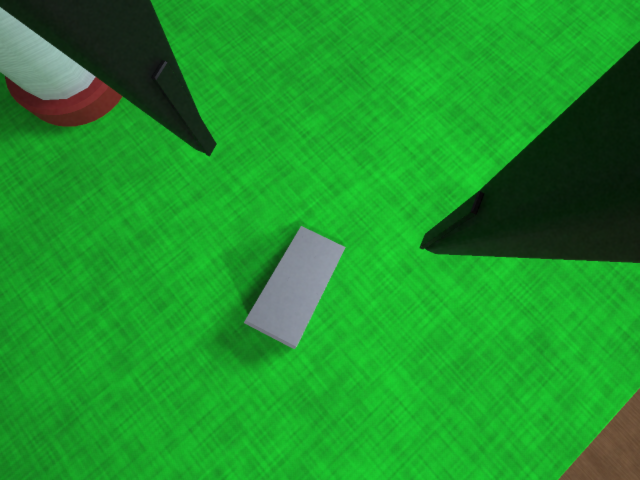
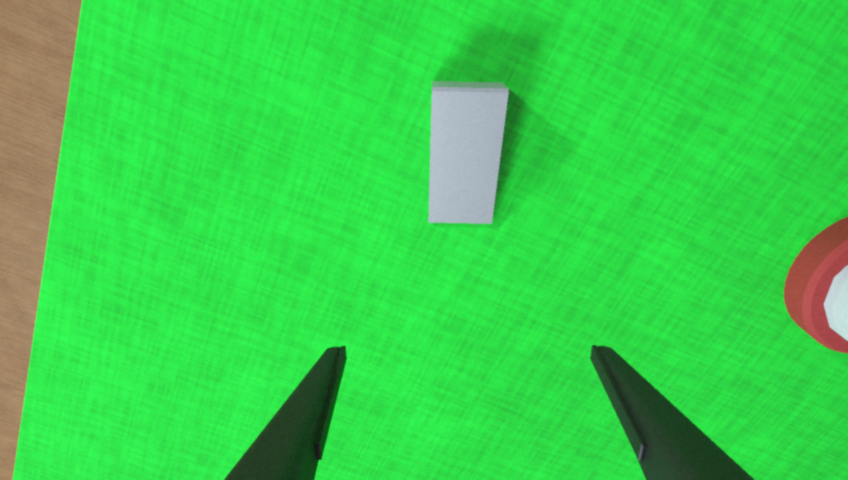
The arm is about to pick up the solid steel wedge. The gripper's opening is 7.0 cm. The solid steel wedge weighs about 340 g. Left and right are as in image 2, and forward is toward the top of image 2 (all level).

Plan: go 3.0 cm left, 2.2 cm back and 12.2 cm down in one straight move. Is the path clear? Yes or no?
Yes
